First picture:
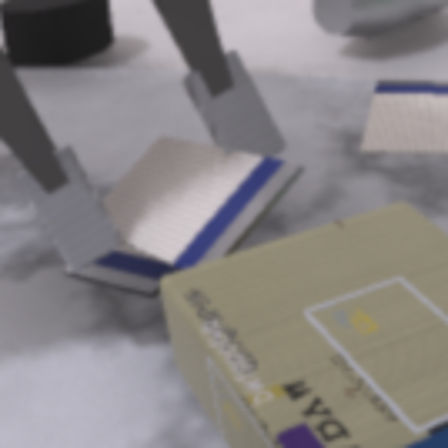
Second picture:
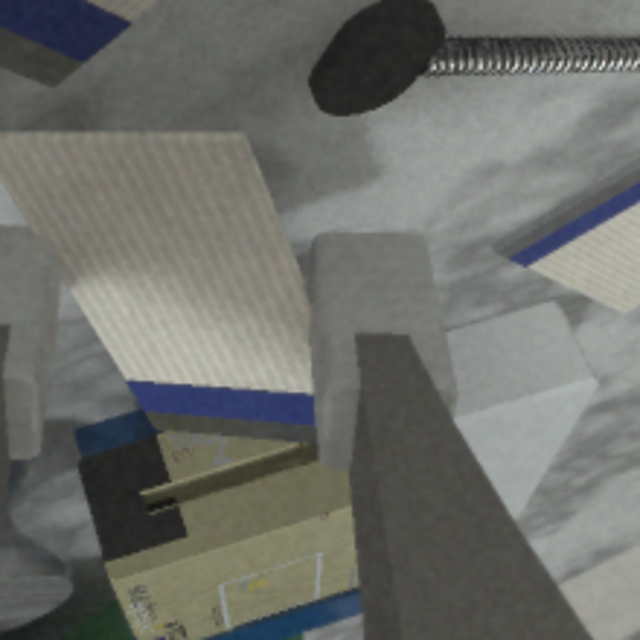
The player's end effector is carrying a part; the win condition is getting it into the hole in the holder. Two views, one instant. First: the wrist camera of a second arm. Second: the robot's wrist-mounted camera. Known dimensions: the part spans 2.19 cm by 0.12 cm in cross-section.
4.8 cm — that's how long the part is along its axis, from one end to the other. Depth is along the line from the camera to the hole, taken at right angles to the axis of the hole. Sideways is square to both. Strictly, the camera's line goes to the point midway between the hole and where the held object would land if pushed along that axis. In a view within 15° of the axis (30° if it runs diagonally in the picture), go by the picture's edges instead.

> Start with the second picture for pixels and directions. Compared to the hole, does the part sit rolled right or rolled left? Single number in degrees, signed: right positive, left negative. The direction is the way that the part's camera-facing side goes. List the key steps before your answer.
Across its tip, its midline runs from (157, 424) to (367, 443)
Matched to the hole, that would run from (157, 473) to (361, 393)
So it's rolled about 29° left
So: -29
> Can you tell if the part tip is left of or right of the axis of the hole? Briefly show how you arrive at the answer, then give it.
Tip at (259, 433), hole at (244, 471)
Gap along the axis ≈ 14.9 mm
Pushed straight in, it lands at (261, 480)
Its miss has a component of 15.9 px right
Scale that way ≈ 9.2 px/mm
Offset = 15.9 / 9.2 = 1.7 mm
So: right
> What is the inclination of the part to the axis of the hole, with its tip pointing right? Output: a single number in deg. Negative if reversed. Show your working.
Tip at (259, 433)
30 mm back along its center line: (172, 267)
If it were straight, that would be at (252, 308)
The difference has a component of 77.7 px left
At about 12.11 px/mm, that's 77.7 / 12.11 = 6.4 mm
Its tail end leans asin(6.4 / 30) = 12° that way, so its tip points right
So: 12
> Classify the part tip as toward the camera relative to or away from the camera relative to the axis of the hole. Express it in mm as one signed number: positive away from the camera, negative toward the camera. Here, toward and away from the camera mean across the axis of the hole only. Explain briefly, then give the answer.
The second picture: tip at (259, 433), hole at (244, 471)
The first picture: tip at (255, 222), hole at (293, 283)
Let g be the gap along the axis, d the offset away from the second picture's camera, and s the offset to the right in the second picture
s ≈ 1.7 mm
In the second picture it looks 3.6 mm out along the axis: 0.31 g + 0.95 d - 0.02 s = 3.6
In the first picture it looks 10.0 mm out along the axis: 0.64 g - 0.73 d - 0.21 s = 10.0
Solving: g = 15.0 mm, d = -1.1 mm
So: -1.1
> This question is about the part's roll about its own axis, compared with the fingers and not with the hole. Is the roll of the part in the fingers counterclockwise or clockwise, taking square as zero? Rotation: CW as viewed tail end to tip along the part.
clockwise
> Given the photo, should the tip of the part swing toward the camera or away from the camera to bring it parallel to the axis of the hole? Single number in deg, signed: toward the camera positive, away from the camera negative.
-9
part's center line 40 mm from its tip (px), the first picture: (140, 184)
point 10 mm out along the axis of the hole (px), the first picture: (261, 249)
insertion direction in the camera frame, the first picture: [0.54, 0.49, -0.69]
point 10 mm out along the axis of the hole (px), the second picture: (242, 441)
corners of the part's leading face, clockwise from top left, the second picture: (158, 419), (368, 437), (366, 448), (155, 429)
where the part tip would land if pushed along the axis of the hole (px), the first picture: (302, 270)
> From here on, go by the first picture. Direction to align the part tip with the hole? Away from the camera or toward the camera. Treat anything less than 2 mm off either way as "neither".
neither
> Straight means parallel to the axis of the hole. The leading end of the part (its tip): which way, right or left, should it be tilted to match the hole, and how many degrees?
Left, 14°
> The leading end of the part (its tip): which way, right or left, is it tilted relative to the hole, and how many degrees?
Right, 14°
